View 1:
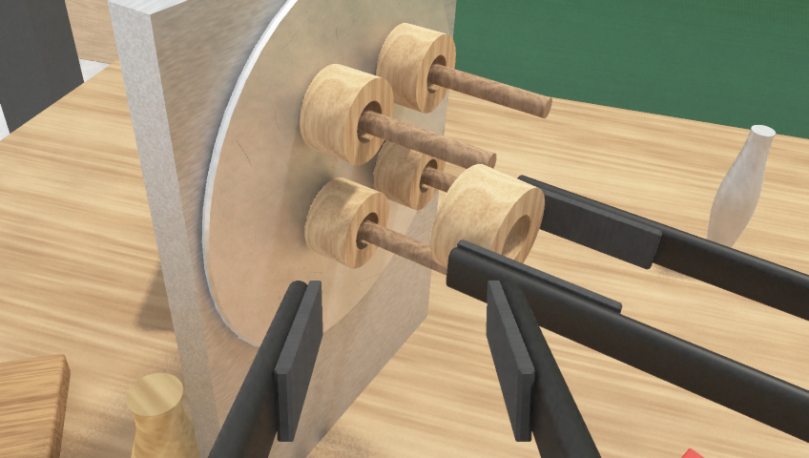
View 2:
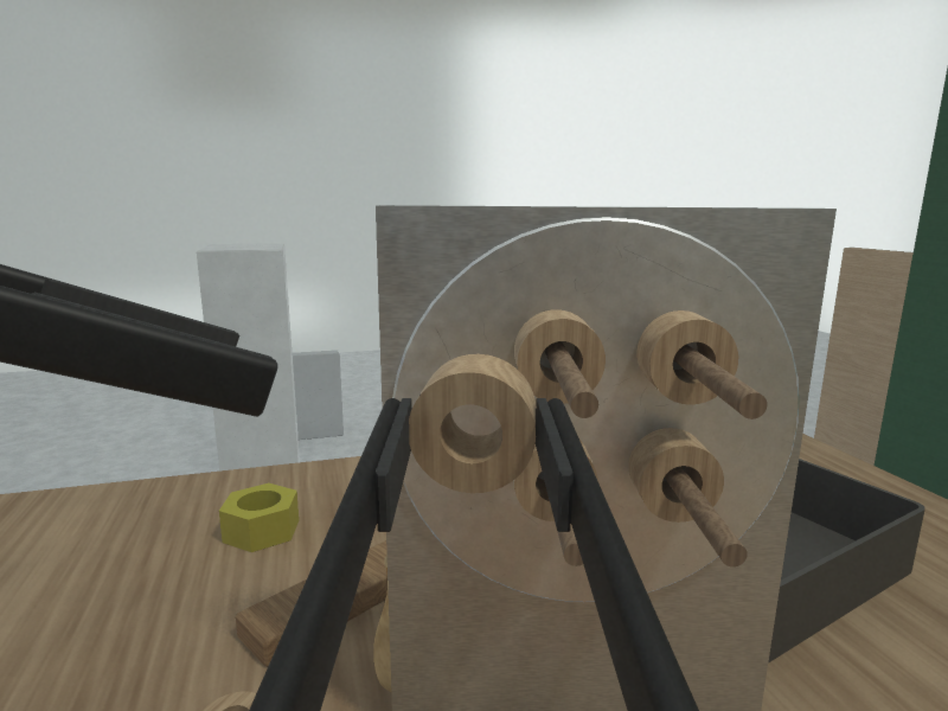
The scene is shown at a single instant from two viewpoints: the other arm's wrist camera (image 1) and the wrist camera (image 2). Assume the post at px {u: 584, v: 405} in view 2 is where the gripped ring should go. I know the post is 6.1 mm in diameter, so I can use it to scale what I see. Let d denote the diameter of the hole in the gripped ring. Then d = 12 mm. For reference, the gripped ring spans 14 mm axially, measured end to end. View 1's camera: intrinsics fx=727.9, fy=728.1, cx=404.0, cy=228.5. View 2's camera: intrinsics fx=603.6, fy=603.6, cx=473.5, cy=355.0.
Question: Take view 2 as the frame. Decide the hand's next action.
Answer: Tilt the gripped ring's back end 6° to the right, pivoting on its leading end. Move the gripped ring 22.4 mm to the right and 6.9 mm away from the viewer. Then guide it straight on.
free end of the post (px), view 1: (491,164)
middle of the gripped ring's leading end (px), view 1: (460,214)
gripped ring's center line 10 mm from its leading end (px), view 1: (498,232)
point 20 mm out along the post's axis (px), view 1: (566,190)
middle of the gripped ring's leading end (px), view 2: (478,409)
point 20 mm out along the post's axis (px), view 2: (603,440)
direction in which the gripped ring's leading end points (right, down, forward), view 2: [0.10, -0.25, 0.96]
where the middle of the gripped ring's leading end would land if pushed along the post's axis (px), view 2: (478,403)
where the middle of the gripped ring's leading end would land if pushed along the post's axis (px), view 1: (446,208)
